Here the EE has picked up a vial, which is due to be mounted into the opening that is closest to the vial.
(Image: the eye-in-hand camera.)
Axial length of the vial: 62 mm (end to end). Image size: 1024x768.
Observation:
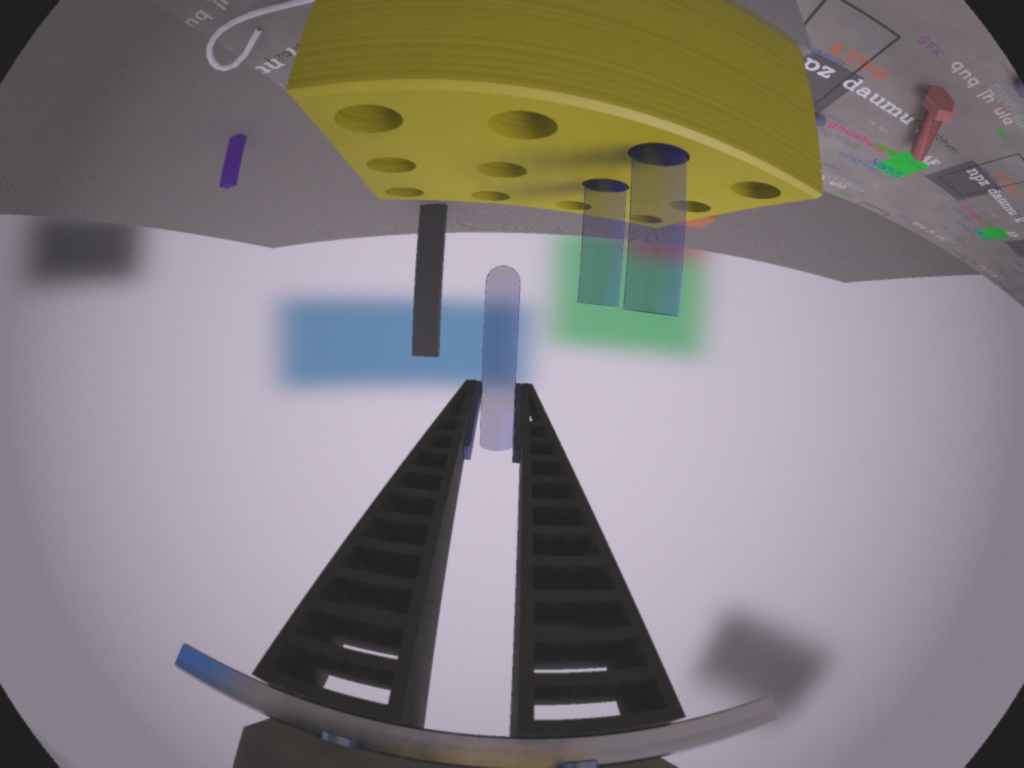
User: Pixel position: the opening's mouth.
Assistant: (490, 196)
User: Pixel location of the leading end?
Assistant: (503, 265)
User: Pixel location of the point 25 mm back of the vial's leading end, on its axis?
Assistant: (500, 340)
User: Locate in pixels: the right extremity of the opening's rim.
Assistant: (510, 197)
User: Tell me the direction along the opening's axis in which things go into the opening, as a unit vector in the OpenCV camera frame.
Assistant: [0.07, -0.97, -0.25]
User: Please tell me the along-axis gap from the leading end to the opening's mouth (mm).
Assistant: 24.0
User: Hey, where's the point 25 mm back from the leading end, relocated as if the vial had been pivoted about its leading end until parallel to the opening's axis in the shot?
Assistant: (499, 339)
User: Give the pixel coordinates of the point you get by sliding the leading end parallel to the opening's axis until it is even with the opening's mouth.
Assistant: (508, 197)
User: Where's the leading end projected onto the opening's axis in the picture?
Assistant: (485, 264)
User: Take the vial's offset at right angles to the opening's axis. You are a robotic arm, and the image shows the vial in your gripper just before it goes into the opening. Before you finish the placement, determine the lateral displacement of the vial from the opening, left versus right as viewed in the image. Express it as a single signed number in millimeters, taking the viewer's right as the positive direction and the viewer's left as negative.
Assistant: +6.1 mm
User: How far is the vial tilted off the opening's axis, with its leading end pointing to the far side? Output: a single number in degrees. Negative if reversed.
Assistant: 5
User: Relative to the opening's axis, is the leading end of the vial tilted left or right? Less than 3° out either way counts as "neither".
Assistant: neither
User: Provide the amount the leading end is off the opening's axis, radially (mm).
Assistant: 6.1
